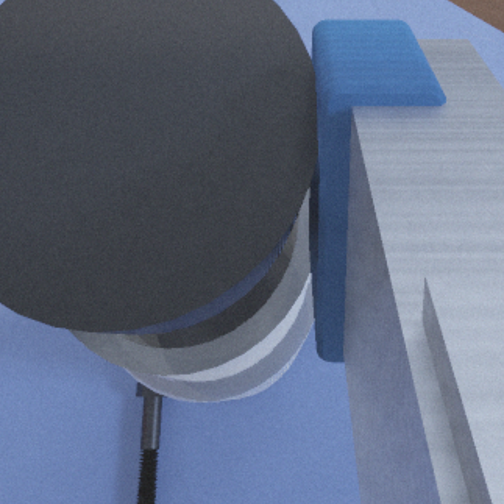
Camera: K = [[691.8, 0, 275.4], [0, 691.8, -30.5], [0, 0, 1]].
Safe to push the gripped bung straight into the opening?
Yes. It's lined up and straight, so guide it straight in.

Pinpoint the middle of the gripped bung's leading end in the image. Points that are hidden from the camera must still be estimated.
[175, 204]

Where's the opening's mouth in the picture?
[179, 212]

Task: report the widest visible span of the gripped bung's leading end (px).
203

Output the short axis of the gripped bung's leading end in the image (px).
187

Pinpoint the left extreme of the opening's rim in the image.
[59, 212]

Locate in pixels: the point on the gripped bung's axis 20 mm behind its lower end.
[150, 157]

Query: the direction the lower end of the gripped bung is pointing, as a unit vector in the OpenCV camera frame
[0.00, 0.52, 0.85]

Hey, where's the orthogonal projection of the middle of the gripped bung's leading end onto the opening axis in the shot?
[175, 204]

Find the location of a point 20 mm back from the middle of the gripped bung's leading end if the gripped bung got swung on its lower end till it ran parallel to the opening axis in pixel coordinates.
[150, 157]

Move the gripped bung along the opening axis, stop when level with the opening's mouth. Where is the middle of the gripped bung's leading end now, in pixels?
[179, 212]

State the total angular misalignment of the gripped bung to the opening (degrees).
0.0
